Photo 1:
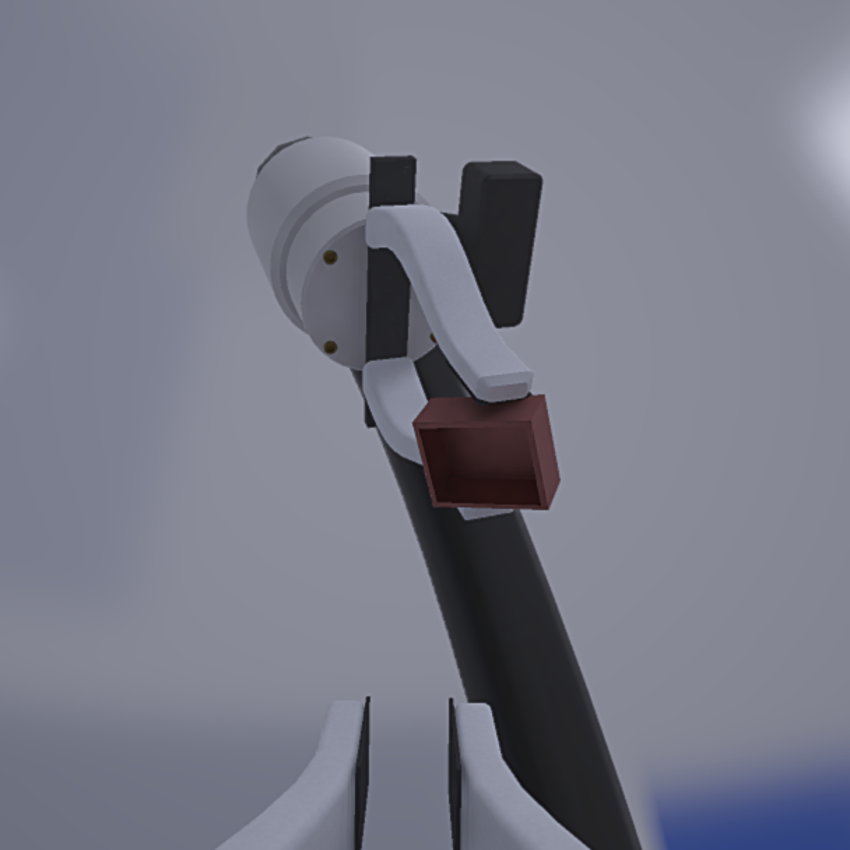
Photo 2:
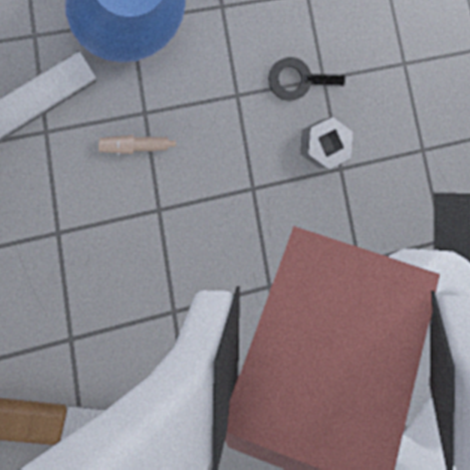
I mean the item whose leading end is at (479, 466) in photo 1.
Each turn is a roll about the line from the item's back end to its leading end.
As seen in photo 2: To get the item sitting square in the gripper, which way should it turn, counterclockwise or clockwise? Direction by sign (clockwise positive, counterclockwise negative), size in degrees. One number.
-17

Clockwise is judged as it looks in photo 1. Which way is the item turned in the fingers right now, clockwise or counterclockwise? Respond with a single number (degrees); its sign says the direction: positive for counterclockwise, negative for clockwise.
+17

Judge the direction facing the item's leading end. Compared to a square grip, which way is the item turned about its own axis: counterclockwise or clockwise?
Counterclockwise
